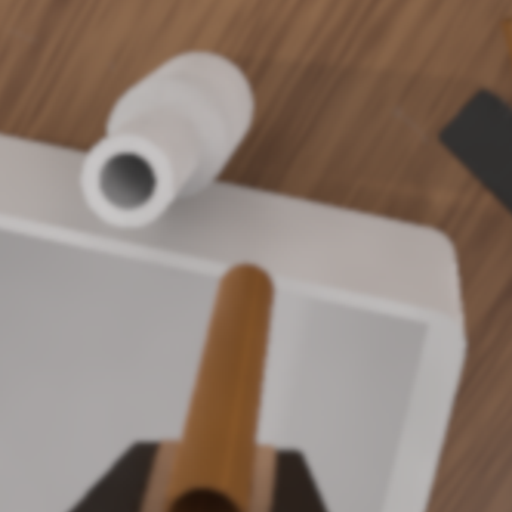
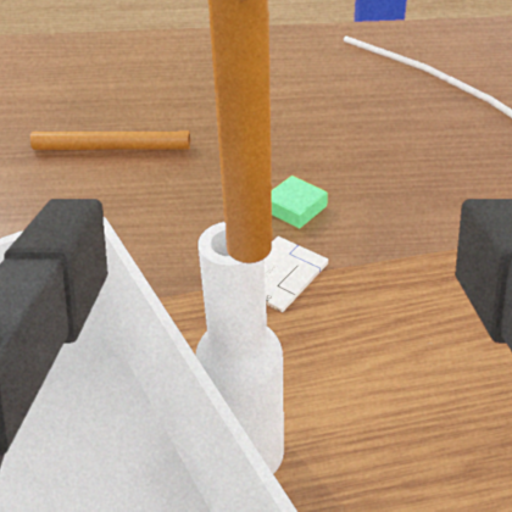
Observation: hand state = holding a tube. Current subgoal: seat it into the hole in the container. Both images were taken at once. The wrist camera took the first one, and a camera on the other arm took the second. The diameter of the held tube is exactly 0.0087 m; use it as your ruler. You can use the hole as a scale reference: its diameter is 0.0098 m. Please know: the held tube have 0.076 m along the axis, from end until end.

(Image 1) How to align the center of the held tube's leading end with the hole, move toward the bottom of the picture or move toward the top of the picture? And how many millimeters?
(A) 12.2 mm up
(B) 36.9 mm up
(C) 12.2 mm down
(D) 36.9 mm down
A
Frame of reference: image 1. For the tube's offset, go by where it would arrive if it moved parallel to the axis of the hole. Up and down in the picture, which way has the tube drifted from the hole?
Down
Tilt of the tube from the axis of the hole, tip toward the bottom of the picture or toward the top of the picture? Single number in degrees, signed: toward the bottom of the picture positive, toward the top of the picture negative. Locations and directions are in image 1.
-2.2
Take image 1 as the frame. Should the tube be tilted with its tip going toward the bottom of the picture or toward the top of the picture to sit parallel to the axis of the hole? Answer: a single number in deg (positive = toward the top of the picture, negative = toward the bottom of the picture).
-2.2
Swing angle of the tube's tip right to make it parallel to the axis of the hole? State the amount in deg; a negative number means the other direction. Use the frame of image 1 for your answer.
2.9
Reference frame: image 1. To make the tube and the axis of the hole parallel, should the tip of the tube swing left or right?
Right
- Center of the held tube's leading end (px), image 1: (246, 290)
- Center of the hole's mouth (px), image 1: (127, 181)
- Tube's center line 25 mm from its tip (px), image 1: (235, 348)
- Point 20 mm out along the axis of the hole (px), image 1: (102, 207)
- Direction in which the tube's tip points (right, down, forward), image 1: [0.03, -0.28, 0.96]
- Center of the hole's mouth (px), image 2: (231, 242)
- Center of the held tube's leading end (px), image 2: (249, 246)
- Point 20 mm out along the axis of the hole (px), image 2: (226, 172)
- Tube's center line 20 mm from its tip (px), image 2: (245, 164)
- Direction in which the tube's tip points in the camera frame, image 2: [0.02, 0.74, 0.67]
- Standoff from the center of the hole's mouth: 20.4 mm
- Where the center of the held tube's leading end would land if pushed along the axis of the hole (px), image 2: (252, 320)
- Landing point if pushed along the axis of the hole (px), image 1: (259, 257)
